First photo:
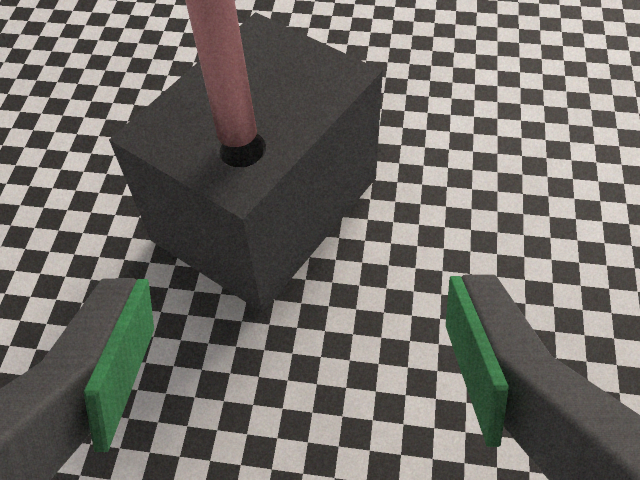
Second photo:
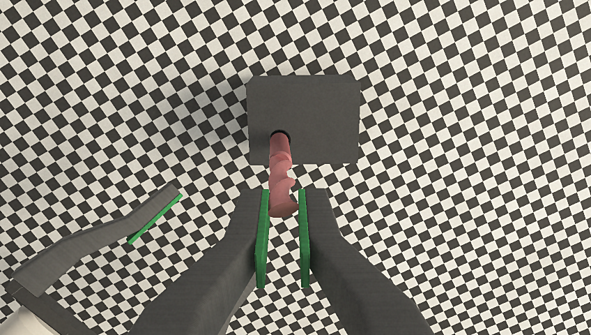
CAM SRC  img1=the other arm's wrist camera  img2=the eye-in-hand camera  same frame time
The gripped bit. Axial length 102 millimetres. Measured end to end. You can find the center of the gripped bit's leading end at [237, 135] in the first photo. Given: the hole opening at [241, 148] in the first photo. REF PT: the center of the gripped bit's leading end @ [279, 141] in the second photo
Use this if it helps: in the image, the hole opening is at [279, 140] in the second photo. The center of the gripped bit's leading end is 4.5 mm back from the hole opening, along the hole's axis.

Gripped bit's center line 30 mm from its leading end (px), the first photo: [217, 36]
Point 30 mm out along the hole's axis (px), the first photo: [224, 58]
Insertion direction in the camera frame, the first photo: [0.03, 0.56, 0.83]
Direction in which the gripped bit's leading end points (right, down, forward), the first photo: [0.05, 0.60, 0.80]
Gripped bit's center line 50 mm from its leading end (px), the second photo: [280, 165]
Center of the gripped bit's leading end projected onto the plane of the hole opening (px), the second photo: [279, 139]
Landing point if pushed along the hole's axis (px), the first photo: [239, 147]
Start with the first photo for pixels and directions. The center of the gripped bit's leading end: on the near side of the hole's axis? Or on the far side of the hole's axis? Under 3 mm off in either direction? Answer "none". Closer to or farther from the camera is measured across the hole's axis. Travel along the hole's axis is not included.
none
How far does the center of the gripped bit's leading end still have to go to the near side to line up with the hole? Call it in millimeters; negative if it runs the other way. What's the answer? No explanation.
0
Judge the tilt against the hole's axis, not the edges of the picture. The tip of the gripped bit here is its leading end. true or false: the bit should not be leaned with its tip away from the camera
false
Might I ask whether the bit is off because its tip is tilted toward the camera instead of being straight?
Yes
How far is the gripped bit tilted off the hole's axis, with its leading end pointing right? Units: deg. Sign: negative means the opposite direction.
+1
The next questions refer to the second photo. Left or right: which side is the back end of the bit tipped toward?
Right
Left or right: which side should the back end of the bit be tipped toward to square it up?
Left
